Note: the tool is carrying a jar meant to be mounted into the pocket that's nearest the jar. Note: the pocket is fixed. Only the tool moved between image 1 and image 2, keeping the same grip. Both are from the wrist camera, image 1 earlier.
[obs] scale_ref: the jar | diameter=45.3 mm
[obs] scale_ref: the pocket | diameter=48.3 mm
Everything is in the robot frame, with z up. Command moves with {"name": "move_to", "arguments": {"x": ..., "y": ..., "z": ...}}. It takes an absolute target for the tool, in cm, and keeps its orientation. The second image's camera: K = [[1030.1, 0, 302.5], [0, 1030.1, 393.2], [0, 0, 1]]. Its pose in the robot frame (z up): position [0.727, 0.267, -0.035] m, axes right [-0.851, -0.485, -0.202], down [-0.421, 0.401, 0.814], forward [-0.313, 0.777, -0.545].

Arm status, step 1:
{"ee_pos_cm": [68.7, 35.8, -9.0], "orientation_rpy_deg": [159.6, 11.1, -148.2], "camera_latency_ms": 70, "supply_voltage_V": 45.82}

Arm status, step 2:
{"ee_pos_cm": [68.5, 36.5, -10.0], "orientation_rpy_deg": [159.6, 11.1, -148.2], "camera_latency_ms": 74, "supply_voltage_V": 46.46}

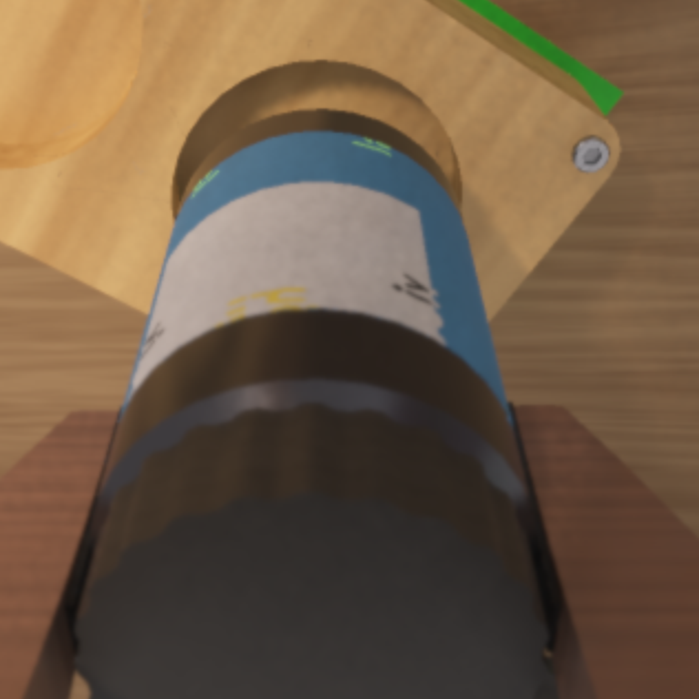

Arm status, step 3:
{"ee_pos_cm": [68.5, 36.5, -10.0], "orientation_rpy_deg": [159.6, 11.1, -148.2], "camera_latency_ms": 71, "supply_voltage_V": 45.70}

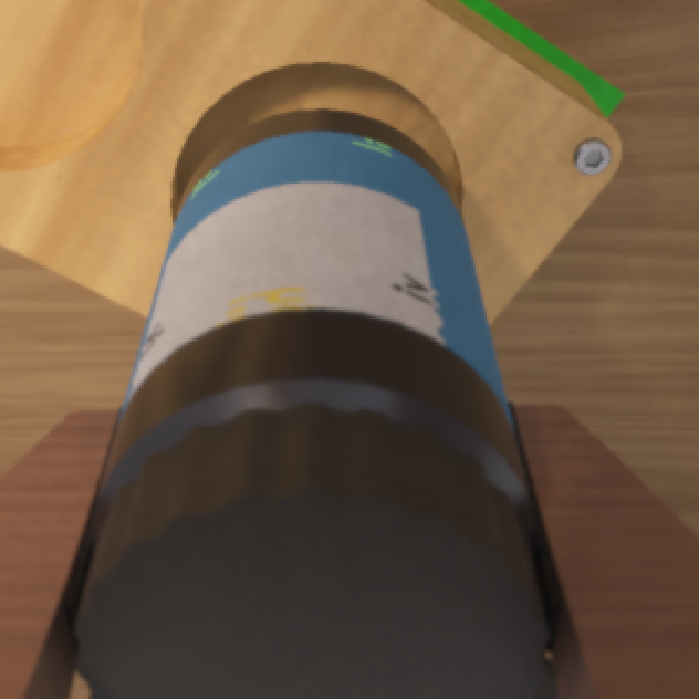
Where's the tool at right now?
[68.5, 36.5, -10.0]
